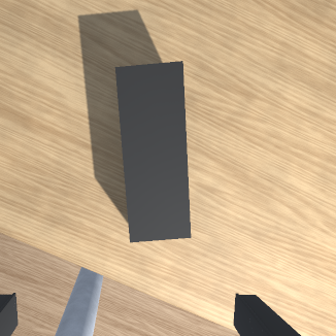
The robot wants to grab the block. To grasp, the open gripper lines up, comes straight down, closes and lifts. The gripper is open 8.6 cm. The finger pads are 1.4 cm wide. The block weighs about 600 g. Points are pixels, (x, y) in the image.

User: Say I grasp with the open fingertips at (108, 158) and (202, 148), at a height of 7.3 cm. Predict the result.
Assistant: The fingers miss it, and close on air.
